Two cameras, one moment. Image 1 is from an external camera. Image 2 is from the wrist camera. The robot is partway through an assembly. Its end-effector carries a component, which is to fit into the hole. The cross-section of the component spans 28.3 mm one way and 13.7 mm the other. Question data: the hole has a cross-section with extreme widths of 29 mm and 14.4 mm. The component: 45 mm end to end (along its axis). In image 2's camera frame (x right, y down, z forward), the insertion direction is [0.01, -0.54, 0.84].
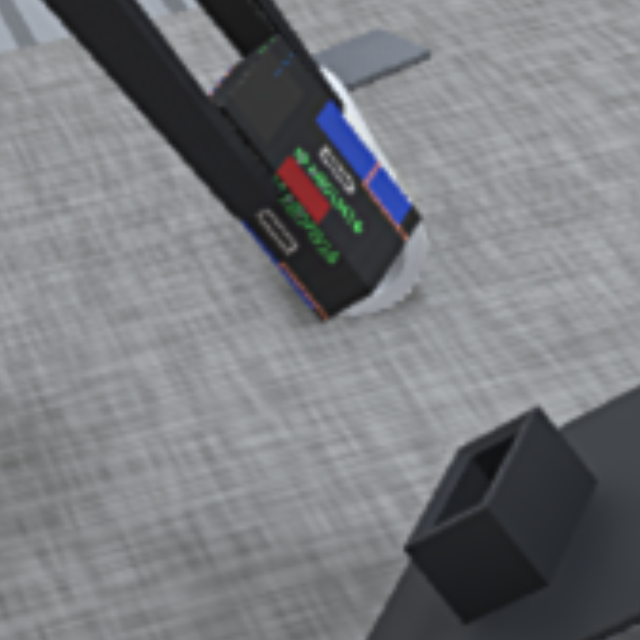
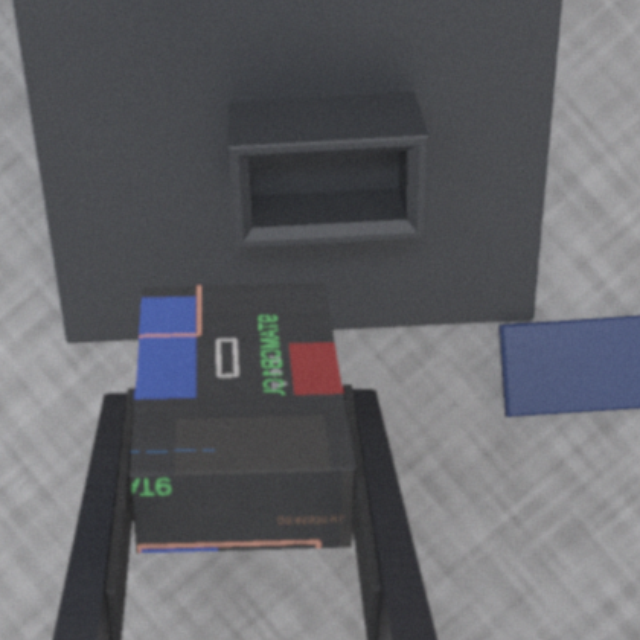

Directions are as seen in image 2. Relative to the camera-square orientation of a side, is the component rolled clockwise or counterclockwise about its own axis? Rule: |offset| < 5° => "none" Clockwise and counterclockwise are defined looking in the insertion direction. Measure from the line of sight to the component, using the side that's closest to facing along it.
none

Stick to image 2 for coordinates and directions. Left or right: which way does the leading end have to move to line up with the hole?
right

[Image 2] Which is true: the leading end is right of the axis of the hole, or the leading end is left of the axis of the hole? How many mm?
17.9 mm left

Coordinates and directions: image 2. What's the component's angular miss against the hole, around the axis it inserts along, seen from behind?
2 degrees clockwise

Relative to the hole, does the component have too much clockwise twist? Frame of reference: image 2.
Yes.

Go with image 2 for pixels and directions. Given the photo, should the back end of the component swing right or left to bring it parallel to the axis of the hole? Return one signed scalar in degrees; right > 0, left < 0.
-1

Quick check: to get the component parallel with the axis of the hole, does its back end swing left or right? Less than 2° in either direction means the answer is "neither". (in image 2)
neither

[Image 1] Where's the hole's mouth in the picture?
(471, 475)

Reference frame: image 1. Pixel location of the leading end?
(373, 270)

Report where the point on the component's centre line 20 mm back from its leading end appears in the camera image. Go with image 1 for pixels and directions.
(308, 188)

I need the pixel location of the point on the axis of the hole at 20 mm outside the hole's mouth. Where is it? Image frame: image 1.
(408, 396)

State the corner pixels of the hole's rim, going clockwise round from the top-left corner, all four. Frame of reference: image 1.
(465, 449), (520, 420), (477, 502), (420, 531)

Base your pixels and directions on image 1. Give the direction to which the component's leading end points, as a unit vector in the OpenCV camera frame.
[0.61, 0.70, 0.38]

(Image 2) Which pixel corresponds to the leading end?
(234, 320)

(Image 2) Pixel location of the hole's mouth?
(329, 194)

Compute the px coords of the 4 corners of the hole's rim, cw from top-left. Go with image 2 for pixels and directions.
(248, 163), (409, 154), (407, 224), (252, 232)

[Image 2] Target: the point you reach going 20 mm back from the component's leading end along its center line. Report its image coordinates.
(237, 397)

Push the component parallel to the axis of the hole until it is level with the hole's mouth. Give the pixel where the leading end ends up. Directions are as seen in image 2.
(232, 201)

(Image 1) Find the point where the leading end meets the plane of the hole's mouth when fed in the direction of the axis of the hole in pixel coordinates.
(496, 427)

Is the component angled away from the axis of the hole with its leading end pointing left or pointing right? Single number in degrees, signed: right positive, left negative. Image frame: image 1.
+1

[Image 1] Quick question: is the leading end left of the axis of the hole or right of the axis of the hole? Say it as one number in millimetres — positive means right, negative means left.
+9.7

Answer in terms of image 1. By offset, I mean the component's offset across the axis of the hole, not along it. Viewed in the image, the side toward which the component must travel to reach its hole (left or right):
Left
